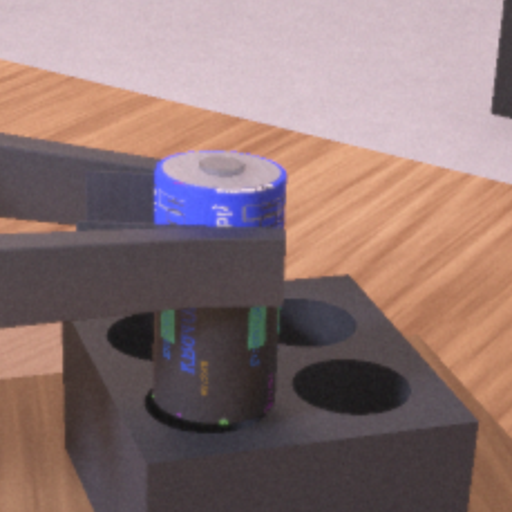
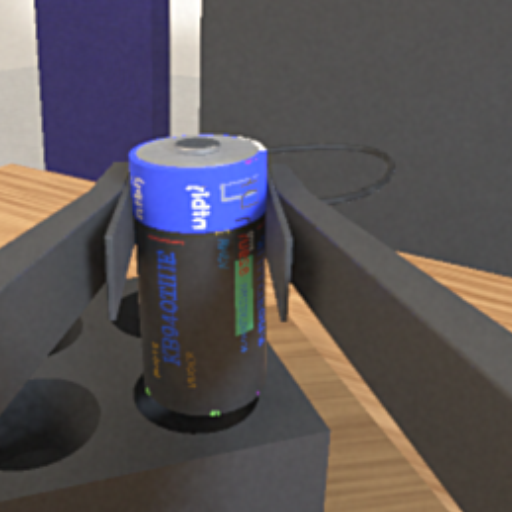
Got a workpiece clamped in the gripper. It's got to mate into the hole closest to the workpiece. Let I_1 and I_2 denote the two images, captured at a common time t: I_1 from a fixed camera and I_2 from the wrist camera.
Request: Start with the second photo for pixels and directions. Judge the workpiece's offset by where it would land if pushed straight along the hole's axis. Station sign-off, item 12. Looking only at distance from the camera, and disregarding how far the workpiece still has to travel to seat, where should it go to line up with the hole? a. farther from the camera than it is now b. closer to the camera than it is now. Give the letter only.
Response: b
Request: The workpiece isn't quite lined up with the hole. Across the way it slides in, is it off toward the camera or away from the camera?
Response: away
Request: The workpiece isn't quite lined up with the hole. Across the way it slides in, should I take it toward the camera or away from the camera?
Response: toward
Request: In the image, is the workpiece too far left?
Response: No
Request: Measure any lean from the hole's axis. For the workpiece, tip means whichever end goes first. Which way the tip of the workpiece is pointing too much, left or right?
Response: It points too much to the right.
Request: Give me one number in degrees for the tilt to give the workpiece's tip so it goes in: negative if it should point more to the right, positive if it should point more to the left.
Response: +3°
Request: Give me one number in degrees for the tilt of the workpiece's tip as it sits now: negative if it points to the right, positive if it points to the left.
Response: -3°
